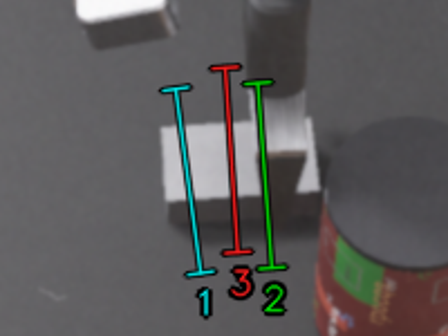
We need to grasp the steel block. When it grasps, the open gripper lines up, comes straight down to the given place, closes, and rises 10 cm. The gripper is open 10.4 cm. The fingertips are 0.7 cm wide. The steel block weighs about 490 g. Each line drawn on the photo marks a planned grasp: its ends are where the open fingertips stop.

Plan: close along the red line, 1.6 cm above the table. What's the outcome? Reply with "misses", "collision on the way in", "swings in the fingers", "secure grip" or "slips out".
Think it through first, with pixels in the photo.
Open fingertips: (225, 67) and (237, 252)
Way in: clear.
The fingers overlap it by 0.6 cm from their tips.
Width at the pads: 4.0 cm
Once gripped, the pads press on it head-on.
Weight: about 490 g
Center of mass: (239, 170), 0.4 cm horizontally from the middle of where it's gripped
The pads can hold that.
Answer: secure grip
